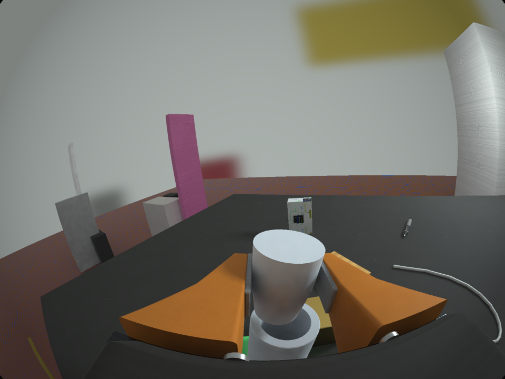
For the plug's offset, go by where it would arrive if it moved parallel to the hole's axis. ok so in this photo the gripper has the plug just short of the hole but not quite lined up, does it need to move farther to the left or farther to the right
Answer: farther to the right
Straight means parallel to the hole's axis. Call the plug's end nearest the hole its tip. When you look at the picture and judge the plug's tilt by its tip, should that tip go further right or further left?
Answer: The tip should go further right.
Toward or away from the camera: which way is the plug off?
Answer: Toward the camera
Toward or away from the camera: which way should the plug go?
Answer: Away from the camera
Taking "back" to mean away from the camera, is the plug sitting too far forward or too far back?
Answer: too far forward
